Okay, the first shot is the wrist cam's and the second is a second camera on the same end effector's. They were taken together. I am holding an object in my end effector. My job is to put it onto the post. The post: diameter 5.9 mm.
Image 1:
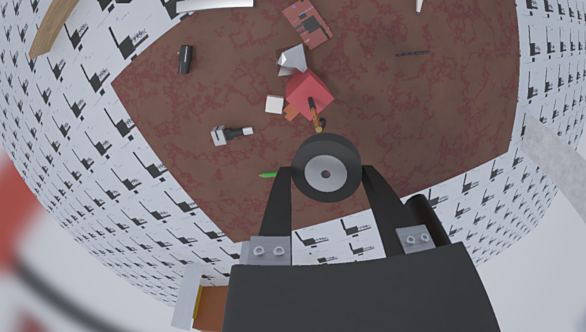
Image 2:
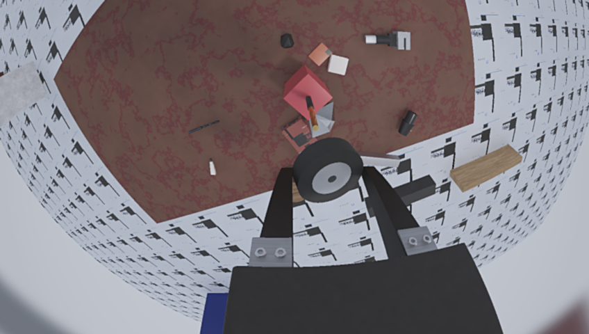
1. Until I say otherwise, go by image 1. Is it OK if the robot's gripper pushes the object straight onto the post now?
Not yet. Tilt the object's tail end 13° right and 10° farther from the camera, pivoting on its leading end. Move the object 1.3 mm farther from the camera. Then push it straight on.
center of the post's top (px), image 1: x=319, y=129
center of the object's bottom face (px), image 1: x=328, y=163
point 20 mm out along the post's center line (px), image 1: x=321, y=140
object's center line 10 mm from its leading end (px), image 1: x=326, y=171
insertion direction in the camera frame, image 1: [-0.01, -0.59, 0.81]
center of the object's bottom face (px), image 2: x=324, y=165
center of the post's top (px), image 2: x=315, y=128
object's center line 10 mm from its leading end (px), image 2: x=329, y=174
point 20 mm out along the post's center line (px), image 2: x=318, y=138
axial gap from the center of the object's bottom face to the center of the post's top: 56.1 mm
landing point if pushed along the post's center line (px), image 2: x=316, y=129
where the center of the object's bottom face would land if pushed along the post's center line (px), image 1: x=318, y=128
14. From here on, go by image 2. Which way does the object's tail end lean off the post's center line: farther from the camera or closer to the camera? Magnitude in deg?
farther, 10°
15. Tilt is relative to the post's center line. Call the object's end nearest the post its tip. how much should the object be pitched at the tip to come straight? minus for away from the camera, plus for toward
-10°
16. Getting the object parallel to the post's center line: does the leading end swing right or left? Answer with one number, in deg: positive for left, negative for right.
-13
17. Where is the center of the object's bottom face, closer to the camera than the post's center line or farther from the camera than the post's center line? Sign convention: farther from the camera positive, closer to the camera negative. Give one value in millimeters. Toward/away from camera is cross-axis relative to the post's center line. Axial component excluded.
+1.3
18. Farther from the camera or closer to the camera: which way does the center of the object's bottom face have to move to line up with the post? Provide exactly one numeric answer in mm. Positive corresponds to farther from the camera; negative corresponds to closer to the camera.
-1.3
